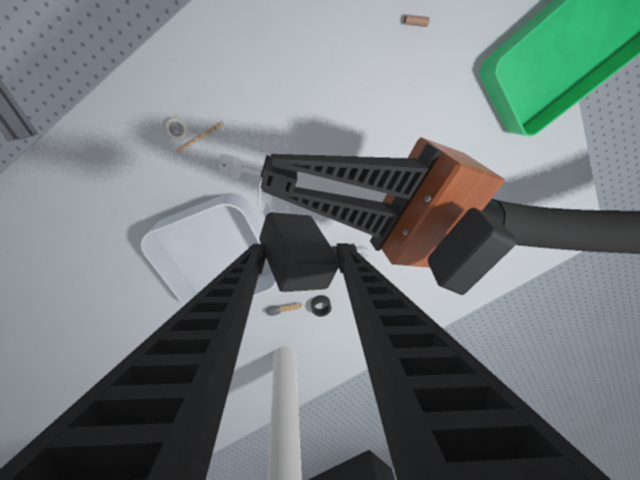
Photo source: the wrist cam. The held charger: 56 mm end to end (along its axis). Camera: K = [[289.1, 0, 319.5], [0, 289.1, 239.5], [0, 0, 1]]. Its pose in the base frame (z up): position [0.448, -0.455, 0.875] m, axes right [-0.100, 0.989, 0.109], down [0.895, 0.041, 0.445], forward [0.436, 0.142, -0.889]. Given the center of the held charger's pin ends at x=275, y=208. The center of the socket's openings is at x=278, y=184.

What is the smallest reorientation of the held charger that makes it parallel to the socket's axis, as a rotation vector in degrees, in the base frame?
[19, -3, -3]

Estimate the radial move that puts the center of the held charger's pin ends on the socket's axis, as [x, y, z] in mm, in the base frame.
[-1.6, 0.7, 0.3]

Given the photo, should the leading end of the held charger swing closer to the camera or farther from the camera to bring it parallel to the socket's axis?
farther

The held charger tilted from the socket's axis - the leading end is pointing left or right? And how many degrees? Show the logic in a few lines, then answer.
Leading end at x=275, y=208
50 mm back along its center line: x=306, y=268
If it were straight, that would be at x=270, y=266
The difference has a component of 36.3 px right
At about 2.22 px/mm, that's 36.3 / 2.22 = 16.4 mm
Its tail end leans asin(16.4 / 50) = 19° that way, so its leading end points left
Answer: 19° left

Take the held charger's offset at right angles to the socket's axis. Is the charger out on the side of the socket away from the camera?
Yes

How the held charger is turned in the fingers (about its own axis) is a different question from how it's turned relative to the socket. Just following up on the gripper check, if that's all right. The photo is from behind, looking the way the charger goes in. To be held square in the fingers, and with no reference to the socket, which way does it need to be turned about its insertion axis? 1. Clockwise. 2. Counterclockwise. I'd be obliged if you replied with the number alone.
2

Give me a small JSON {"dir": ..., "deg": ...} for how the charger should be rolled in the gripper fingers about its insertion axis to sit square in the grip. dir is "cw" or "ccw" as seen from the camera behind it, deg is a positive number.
{"dir": "ccw", "deg": 19}

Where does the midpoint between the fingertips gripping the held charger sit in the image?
x=301, y=250

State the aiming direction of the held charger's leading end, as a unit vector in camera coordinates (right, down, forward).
[-0.39, -0.62, 0.68]

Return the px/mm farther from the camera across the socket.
1.4

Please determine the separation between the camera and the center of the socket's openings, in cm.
19.6 cm

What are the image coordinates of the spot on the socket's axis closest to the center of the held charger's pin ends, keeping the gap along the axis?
x=277, y=206

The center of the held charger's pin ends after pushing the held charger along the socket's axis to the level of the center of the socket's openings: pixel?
x=277, y=186

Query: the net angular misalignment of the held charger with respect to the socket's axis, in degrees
19
